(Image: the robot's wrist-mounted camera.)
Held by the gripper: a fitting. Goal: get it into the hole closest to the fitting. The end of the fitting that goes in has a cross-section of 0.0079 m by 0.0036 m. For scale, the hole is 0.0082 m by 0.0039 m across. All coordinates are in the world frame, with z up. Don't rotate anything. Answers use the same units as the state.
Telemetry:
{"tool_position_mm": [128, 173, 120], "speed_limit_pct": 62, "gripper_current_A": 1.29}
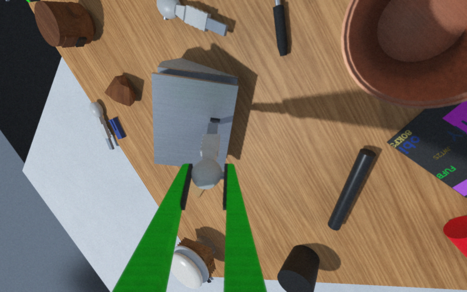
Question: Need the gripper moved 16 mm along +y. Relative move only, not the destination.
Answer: [0, 16, 0]
